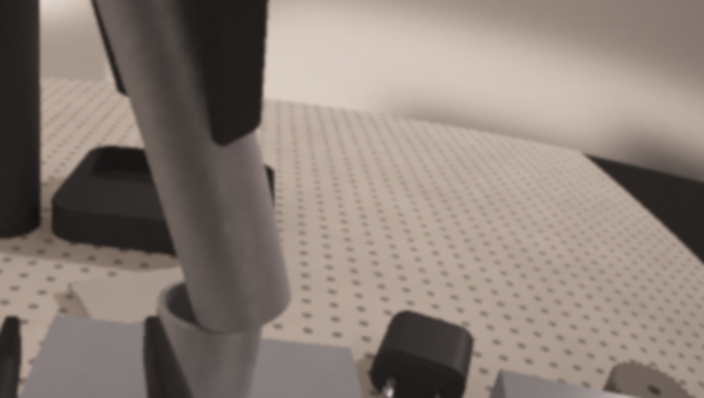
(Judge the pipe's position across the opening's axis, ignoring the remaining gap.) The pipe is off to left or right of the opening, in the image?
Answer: Right
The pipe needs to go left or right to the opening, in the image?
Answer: Left
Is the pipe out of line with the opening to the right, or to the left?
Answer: right
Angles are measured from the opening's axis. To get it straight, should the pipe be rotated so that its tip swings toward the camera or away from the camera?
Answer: Toward the camera
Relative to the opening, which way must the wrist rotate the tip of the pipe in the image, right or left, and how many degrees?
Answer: Left, 19 degrees
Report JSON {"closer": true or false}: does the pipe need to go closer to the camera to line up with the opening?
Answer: {"closer": false}
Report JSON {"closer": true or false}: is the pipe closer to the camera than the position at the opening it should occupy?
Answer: {"closer": true}
